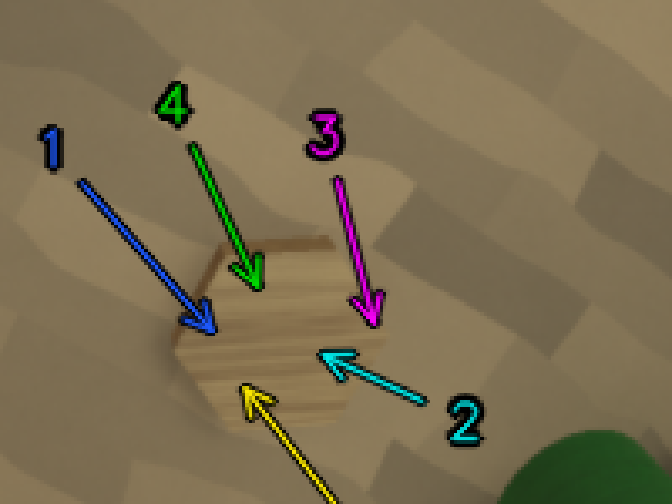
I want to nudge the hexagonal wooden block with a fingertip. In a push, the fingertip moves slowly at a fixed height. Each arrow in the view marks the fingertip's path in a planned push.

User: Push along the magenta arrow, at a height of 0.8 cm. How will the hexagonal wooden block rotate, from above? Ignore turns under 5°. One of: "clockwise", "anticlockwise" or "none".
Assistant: clockwise

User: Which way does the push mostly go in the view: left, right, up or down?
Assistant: down
